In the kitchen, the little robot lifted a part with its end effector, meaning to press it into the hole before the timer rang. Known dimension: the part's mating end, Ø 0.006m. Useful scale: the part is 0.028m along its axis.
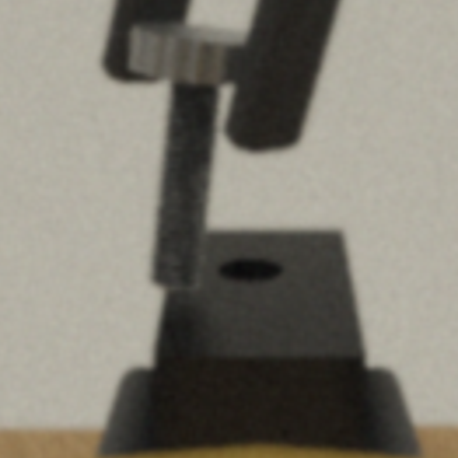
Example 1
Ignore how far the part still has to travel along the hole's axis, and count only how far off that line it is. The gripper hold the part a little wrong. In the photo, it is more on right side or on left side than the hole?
Left side

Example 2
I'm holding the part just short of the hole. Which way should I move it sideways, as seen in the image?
Right.

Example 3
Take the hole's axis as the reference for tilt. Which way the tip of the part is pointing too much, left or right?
It points too much to the left.

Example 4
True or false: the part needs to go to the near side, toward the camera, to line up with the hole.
False

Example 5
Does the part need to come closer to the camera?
No.

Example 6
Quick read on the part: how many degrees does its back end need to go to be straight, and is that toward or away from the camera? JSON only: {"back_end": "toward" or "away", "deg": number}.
{"back_end": "toward", "deg": 4}

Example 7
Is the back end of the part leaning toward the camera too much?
No
